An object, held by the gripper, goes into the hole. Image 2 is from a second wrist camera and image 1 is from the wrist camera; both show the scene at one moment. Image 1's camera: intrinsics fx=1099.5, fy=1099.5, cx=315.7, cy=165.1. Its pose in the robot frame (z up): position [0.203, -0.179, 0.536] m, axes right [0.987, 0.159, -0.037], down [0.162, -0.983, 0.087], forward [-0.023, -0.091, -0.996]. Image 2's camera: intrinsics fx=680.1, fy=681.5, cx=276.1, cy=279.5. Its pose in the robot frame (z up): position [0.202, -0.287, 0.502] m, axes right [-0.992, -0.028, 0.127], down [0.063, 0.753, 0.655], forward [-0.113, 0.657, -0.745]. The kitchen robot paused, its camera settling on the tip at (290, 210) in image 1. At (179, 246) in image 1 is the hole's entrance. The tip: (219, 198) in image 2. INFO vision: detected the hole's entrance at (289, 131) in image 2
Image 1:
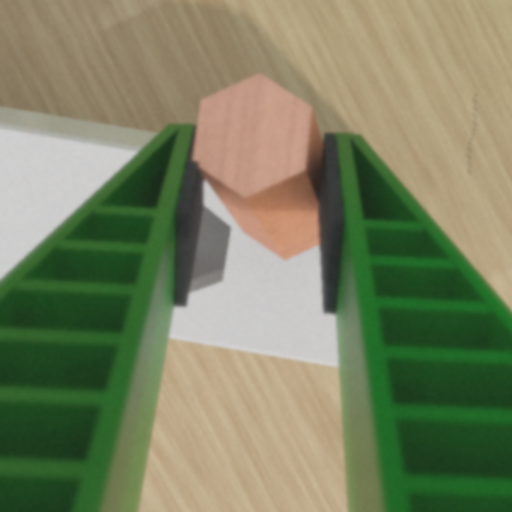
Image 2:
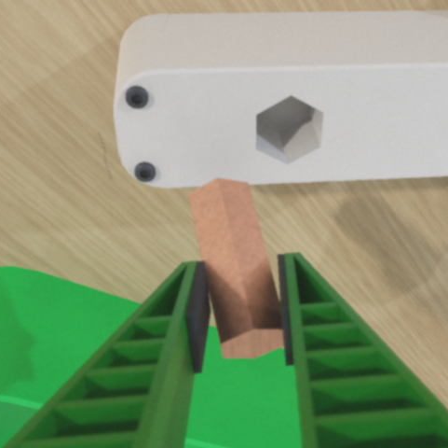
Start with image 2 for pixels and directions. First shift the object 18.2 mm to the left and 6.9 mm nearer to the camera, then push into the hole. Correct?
No. That move goes the wrong way. Tilt the object's rear end 3.5° to the left and 21.6° nearer to the camera, pivoting on its tip. Turn it 5.3° clockwise, as seen from its rear end. Move the object 18.2 mm to the right and 6.9 mm nearer to the camera. Then slide it straight in.
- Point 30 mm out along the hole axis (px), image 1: (143, 282)
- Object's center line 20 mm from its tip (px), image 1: (271, 172)
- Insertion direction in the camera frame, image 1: [0.04, -0.09, 1.00]
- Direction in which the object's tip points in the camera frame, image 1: [0.10, 0.28, 0.95]
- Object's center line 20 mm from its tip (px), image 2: (238, 275)
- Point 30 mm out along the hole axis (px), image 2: (311, 207)
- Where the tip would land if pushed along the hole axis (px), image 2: (216, 172)
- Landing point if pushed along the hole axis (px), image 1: (294, 201)
